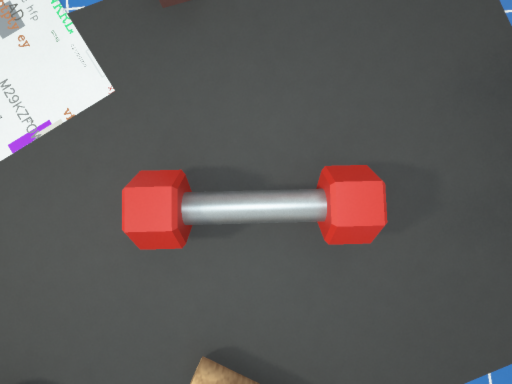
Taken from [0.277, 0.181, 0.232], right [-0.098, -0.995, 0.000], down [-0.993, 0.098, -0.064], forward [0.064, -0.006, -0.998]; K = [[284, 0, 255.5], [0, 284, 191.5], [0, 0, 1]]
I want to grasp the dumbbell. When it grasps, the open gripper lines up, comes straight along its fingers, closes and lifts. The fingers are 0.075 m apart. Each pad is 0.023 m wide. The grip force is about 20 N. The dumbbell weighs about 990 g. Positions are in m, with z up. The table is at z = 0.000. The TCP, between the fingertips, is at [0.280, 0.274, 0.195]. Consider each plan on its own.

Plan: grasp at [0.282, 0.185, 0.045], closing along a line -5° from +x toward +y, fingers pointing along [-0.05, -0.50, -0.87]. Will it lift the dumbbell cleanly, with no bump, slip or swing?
No

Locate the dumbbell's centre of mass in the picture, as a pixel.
[254, 206]

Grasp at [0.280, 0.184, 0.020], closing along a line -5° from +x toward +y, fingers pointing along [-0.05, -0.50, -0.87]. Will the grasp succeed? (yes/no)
yes

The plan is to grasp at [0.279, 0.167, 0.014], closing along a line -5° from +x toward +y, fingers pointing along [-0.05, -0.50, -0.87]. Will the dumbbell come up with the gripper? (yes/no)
yes
